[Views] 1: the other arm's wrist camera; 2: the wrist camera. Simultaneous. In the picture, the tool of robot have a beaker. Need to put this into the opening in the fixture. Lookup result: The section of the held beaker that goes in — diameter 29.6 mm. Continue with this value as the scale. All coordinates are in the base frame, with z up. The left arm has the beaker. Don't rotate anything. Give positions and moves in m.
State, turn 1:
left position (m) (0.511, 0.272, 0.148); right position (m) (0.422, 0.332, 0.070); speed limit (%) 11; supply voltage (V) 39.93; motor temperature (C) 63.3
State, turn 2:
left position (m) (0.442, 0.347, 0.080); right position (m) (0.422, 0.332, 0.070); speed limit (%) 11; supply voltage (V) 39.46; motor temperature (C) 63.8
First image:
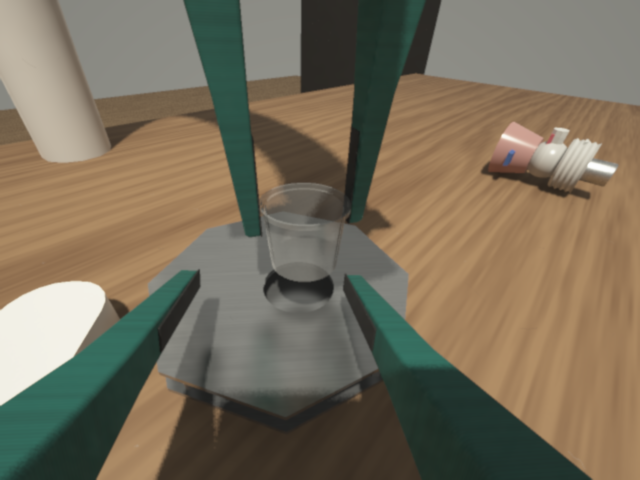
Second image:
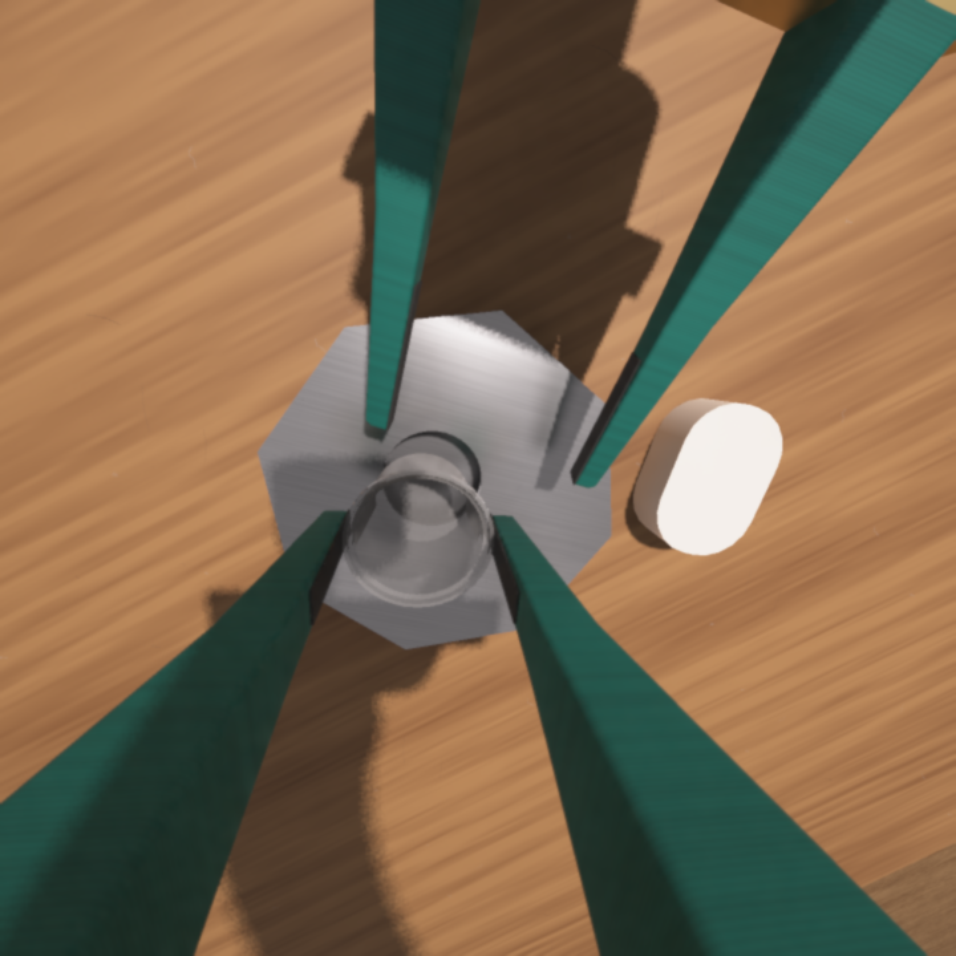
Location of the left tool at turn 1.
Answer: (0.511, 0.272, 0.148)

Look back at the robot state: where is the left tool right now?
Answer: (0.442, 0.347, 0.080)

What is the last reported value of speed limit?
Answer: 11%

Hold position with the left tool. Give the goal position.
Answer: (0.442, 0.347, 0.080)
